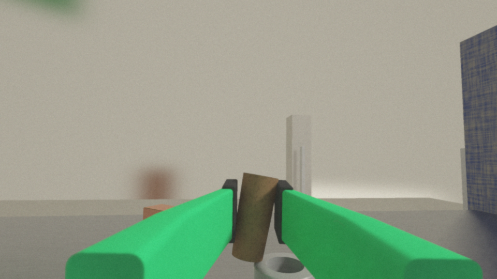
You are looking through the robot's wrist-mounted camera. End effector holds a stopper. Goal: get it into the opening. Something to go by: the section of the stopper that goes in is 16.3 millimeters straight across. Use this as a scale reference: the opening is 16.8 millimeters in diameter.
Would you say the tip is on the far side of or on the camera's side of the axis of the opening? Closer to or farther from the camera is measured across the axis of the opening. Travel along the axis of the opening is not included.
Far side
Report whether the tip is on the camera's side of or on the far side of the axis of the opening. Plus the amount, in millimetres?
Far side, 3.1 mm
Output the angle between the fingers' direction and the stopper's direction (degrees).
99°
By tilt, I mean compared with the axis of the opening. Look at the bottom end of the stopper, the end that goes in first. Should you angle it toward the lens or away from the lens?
away
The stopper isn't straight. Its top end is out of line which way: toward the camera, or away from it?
away
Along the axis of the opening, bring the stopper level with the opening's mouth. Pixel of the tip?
(247, 259)
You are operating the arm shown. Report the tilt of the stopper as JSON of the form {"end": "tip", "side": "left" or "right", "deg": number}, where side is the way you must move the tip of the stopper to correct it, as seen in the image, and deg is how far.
{"end": "tip", "side": "right", "deg": 9}
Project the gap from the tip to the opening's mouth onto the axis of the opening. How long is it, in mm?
1.5 mm
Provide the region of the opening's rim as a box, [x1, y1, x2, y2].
[265, 256, 304, 273]
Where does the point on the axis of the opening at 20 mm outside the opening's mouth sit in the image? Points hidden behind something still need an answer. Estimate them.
(285, 218)
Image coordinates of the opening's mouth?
(284, 264)
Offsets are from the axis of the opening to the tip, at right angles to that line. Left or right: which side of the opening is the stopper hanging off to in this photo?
left
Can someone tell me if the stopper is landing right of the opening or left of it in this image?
It's landing left of it.
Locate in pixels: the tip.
(247, 256)
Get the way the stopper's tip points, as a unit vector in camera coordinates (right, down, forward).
[-0.18, 0.97, -0.16]
